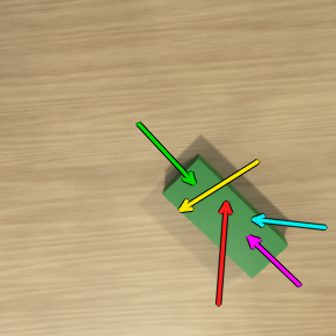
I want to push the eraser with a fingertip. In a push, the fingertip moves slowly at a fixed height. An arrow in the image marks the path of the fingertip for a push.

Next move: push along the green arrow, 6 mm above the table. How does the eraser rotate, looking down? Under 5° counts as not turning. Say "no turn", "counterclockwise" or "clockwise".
no turn
